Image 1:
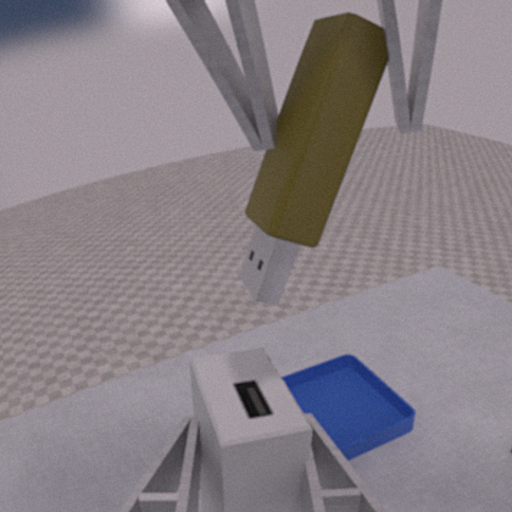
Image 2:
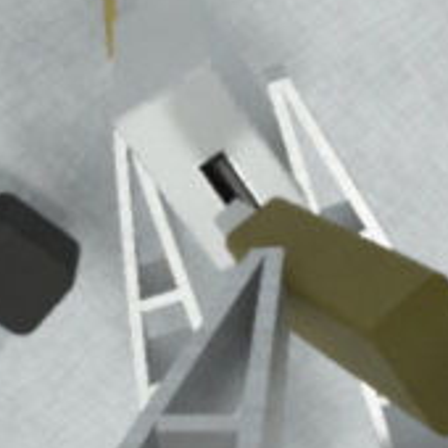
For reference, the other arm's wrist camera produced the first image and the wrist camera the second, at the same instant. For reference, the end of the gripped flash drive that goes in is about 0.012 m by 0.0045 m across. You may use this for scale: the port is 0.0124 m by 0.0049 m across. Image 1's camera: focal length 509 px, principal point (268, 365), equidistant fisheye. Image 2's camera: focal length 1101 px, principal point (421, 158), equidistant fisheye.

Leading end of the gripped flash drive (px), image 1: (257, 291)
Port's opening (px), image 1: (252, 398)
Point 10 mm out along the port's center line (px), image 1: (252, 357)
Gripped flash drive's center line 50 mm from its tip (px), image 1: (351, 33)
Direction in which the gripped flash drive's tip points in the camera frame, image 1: [-0.33, 0.85, 0.40]
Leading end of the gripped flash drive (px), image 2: (247, 241)
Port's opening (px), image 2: (230, 188)
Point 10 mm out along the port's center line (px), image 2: (237, 215)
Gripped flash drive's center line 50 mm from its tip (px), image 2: (436, 353)
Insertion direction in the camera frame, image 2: [-0.25, -0.37, 0.89]
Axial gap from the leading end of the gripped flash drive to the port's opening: 23.2 mm
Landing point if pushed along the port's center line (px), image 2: (231, 175)
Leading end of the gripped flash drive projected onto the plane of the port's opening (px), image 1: (255, 392)

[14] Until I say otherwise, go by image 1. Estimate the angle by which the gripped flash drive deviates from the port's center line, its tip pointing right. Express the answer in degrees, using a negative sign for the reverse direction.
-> -18

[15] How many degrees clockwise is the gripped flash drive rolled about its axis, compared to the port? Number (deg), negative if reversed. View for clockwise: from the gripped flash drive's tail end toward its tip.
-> 0

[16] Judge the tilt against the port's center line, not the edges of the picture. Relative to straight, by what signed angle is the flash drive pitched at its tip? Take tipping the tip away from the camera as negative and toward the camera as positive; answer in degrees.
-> +8°

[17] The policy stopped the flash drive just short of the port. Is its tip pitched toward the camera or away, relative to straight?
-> Its tip is pitched toward the camera.

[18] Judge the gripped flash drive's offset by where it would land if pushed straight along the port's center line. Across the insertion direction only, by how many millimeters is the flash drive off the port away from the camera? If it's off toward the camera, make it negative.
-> +2.1 mm

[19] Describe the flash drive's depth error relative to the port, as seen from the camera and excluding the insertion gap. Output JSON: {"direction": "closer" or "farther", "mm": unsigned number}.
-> {"direction": "farther", "mm": 2.1}

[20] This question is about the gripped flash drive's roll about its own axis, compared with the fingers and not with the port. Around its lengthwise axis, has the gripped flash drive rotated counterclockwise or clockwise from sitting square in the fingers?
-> Counterclockwise
